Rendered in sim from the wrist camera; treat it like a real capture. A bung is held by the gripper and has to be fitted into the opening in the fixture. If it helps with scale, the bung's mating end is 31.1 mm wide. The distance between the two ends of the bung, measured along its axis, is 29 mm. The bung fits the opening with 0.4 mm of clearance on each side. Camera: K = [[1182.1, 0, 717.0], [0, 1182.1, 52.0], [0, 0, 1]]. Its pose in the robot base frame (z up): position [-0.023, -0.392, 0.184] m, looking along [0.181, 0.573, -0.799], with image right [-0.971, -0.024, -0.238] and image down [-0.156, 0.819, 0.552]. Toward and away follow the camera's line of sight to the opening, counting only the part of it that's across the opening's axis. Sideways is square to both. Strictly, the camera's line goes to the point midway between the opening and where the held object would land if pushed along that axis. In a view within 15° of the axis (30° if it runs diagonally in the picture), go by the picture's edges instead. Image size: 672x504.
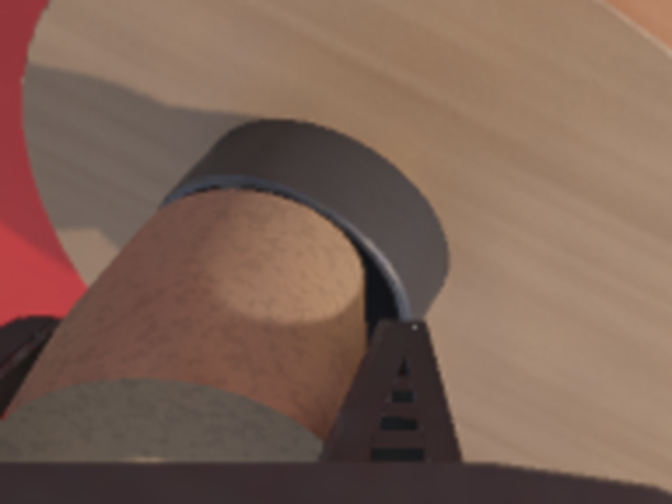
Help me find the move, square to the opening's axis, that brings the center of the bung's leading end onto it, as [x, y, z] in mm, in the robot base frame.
[1.4, 8.4, 0.0]

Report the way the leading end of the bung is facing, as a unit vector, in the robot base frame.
[0.30, 0.00, -0.95]

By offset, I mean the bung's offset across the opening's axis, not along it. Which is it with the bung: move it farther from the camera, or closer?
Move it farther from the camera, 8 mm.

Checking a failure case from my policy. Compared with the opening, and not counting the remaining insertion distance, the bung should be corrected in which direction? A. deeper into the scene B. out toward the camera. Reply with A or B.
A

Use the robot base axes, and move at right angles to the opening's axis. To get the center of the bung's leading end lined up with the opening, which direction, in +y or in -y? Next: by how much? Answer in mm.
+y, 8 mm

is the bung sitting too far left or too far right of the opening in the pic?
too far left

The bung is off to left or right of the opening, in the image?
Left

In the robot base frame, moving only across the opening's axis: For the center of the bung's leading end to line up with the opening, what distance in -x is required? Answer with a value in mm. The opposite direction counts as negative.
-1

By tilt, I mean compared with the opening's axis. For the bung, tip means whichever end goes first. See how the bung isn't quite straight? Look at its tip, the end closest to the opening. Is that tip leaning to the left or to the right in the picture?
Left

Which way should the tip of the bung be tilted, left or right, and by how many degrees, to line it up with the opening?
Right, 14 degrees

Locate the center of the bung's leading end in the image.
(249,272)

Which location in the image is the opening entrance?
(280,285)

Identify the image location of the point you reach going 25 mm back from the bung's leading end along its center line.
(183,459)

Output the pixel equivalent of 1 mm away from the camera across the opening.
4.8

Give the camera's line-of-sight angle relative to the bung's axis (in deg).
48 degrees

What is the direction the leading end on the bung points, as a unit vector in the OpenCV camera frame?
[-0.07, -0.57, 0.82]

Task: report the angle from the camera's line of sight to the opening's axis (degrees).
56 degrees

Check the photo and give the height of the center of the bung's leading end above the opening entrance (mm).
6 mm

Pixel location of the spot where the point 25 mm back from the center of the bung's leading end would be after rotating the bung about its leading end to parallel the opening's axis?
(107,452)
